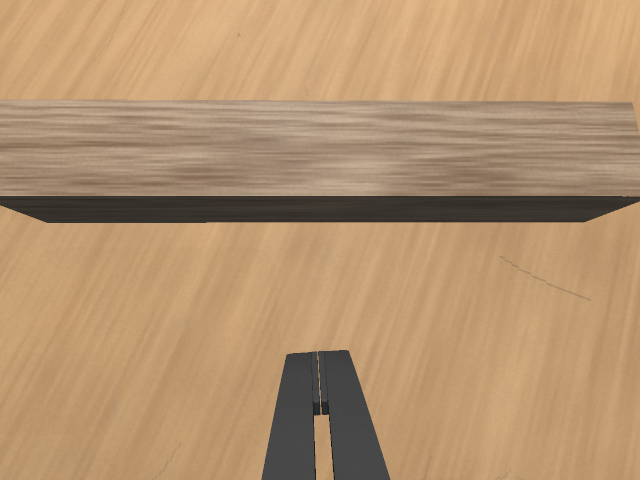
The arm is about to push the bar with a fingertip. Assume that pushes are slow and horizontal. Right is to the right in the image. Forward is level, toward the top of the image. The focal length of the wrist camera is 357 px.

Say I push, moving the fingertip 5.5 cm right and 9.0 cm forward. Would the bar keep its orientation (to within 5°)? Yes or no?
No

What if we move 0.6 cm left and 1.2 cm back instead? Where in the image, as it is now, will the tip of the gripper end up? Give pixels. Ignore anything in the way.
(296, 404)

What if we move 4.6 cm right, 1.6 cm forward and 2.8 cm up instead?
(547, 285)
